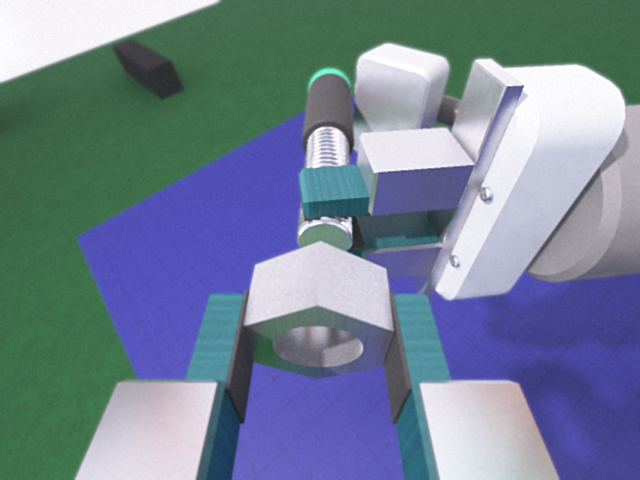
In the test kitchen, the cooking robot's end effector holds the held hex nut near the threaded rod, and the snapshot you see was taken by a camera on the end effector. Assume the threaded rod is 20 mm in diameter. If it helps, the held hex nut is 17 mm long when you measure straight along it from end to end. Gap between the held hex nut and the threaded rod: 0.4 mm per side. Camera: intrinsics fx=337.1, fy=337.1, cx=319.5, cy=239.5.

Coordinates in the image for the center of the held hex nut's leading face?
(320, 287)

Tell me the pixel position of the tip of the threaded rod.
(324, 242)

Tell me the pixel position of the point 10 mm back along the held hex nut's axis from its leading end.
(318, 321)

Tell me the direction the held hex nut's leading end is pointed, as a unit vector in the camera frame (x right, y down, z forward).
[0.03, -0.73, 0.68]

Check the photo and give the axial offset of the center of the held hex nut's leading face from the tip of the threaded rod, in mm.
28.0 mm

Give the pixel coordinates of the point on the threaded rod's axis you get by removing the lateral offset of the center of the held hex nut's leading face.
(322, 312)

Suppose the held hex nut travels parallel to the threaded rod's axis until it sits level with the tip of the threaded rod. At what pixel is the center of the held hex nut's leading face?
(323, 215)

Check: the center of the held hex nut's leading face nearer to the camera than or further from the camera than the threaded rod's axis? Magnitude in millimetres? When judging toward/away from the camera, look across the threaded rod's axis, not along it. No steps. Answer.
nearer, 12.5 mm

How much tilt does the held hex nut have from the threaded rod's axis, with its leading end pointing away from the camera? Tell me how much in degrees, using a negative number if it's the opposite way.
0

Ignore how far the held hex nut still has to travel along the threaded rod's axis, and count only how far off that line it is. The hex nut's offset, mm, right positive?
-0.8 mm

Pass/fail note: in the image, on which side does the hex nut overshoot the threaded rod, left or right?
Left
